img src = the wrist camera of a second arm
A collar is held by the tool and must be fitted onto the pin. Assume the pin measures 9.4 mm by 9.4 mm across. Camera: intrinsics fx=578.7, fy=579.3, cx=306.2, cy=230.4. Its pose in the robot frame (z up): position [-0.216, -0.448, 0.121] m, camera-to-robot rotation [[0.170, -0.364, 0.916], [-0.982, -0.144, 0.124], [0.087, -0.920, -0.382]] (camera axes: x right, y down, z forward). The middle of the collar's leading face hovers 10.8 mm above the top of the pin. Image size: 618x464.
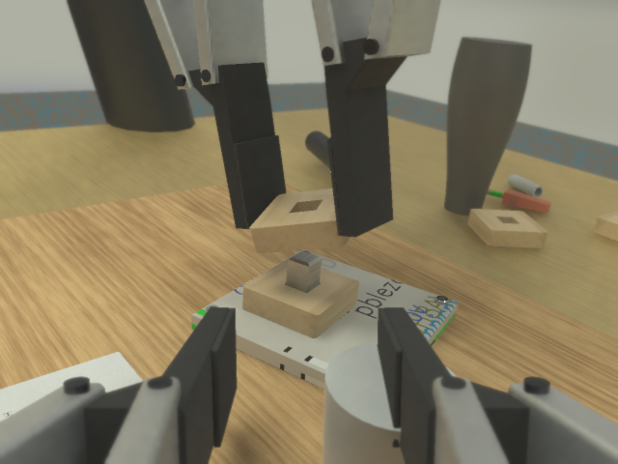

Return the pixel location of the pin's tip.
(305, 256)
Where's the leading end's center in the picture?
(311, 230)
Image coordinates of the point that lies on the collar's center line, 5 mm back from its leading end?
(309, 218)
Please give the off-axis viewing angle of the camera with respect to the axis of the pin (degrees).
65
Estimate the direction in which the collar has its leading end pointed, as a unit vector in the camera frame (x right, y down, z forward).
[0.21, 0.91, 0.36]
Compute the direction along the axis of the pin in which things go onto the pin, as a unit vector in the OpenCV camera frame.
[-0.09, 0.92, 0.38]
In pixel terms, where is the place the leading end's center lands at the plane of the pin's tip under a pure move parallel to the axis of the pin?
(309, 257)
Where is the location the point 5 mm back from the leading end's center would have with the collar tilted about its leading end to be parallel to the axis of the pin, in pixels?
(313, 218)
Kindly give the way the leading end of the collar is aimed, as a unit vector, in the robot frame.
[0.04, -0.29, -0.95]
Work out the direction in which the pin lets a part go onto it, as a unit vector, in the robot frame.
[0.00, 0.00, -1.00]
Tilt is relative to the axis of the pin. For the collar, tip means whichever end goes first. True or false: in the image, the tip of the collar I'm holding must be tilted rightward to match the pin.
False
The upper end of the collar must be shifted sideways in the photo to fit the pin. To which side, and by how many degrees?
Right, 17°
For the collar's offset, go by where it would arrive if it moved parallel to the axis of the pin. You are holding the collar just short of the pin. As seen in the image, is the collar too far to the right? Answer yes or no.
Yes
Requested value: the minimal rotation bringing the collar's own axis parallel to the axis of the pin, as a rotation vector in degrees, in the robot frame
[17, 2, 0]
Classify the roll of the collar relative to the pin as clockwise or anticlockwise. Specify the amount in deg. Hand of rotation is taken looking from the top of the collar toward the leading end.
15° anticlockwise
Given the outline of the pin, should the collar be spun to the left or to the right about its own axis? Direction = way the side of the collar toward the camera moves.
Left
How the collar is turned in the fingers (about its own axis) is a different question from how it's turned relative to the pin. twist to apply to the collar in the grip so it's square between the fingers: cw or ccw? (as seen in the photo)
cw
